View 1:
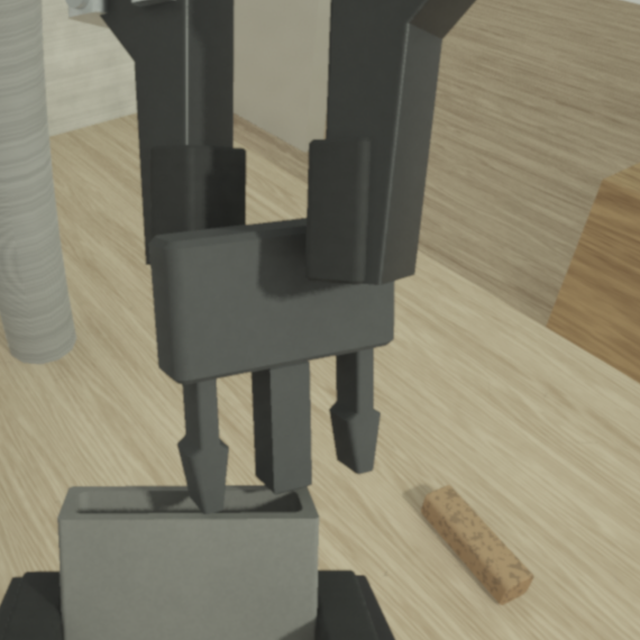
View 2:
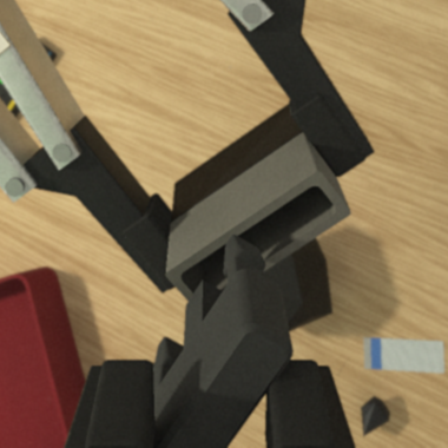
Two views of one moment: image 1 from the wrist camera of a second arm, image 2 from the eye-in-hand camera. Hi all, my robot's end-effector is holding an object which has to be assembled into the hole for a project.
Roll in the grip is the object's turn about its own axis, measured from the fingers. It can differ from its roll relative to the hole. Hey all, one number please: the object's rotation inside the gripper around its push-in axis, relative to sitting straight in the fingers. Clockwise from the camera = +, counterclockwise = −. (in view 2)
32°

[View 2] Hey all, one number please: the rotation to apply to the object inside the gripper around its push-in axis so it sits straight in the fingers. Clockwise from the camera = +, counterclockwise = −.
-32°

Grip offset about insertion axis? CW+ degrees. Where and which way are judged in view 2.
+32°

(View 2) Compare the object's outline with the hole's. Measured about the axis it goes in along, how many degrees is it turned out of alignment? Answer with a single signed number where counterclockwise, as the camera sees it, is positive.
+21 degrees

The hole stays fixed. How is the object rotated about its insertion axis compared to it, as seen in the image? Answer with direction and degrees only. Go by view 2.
counterclockwise 21 degrees

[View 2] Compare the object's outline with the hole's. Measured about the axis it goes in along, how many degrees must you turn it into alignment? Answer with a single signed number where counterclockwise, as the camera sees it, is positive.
-21 degrees

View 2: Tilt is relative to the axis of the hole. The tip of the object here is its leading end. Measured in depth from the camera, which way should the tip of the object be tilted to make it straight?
Toward the camera

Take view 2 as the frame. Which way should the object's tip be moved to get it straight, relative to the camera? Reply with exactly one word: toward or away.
toward

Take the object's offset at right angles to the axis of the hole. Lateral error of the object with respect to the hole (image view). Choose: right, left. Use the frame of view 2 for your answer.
Left

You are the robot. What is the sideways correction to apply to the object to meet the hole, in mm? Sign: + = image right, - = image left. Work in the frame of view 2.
+12 mm

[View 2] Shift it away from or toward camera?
Toward
